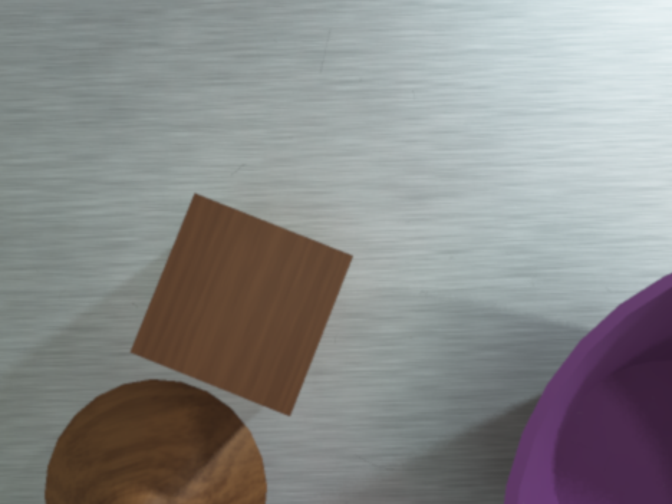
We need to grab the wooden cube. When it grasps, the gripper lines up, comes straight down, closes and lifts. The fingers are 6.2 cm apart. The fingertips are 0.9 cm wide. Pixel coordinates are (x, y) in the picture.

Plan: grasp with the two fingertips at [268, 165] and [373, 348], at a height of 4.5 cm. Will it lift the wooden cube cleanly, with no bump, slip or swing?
No.
